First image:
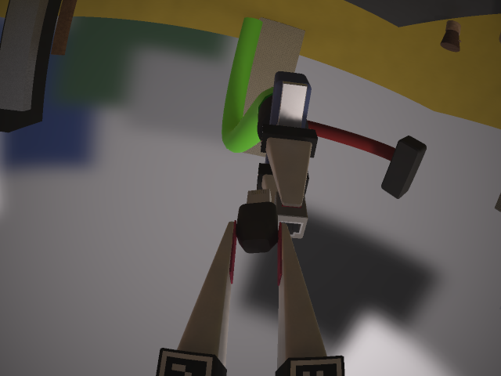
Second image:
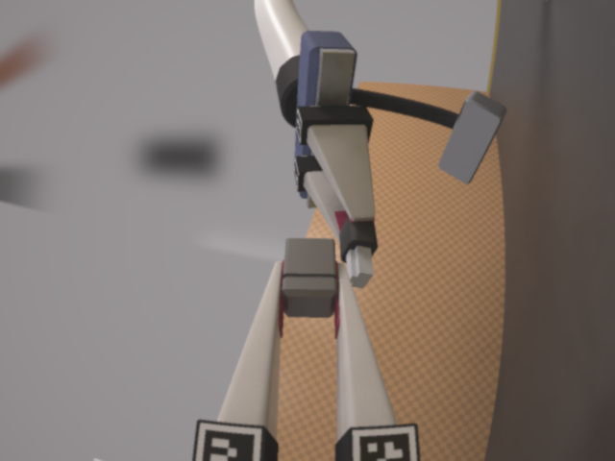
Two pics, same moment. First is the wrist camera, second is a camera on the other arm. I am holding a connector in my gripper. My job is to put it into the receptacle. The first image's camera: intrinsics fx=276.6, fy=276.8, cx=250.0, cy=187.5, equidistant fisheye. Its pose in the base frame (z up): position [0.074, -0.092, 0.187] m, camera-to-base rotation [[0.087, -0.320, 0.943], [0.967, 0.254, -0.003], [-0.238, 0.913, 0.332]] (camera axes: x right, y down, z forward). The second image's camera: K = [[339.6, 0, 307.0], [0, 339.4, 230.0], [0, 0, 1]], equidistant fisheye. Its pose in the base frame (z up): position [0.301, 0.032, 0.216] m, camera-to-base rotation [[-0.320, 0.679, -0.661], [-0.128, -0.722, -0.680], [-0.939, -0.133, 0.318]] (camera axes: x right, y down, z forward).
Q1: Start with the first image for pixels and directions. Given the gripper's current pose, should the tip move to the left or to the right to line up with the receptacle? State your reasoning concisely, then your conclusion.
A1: Tip at [259, 194], receptacle at [289, 227]
Gap along the axis ≈ 0.1 mm
Pushed straight in, it lands at [259, 194]
Its miss has a component of 29.8 px to the left
Scale that way ≈ 1.78 px/mm
Offset = 29.8 / 1.78 = 16.7 mm
=> Right
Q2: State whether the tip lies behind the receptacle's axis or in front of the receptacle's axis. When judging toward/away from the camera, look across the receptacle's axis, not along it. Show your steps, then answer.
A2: The first image: tip at [259, 194], receptacle at [289, 227]
The second image: tip at [361, 281], receptacle at [310, 253]
Let g be the gap along the axis, d the offset away from the first image's camera, and s the offset to the right in the first image
s ≈ -16.7 mm
In the first image it looks -18.5 mm out along the axis: 0.7 g + 0.71 d + 0.05 s = -18.5
In the second image it looks 22.7 mm across the axis (right is positive): -0.99 d + 0.13 s = 22.7
Solving: g = 0.2 mm, d = -25.1 mm
=> In front
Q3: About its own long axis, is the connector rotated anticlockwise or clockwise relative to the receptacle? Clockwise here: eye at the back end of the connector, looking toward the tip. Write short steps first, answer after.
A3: Across its tip, its midline runs from [249, 195] to [270, 193]
Matched to the receptacle, that would run from [249, 193] to [270, 195]
So it's rolled about 14° anticlockwise
=> Anticlockwise
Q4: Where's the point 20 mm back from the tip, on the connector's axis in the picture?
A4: [258, 220]
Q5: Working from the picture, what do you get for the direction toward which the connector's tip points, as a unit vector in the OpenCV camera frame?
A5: [0.07, -0.60, 0.80]
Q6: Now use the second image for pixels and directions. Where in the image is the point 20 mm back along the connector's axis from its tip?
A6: [358, 245]
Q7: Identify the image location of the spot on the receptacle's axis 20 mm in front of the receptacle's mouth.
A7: [310, 215]
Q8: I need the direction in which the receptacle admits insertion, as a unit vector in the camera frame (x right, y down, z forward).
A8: [-0.02, 0.75, -0.66]
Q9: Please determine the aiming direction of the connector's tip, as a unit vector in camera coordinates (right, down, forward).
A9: [-0.02, 0.75, -0.66]
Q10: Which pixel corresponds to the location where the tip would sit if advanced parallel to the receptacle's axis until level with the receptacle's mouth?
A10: [361, 281]
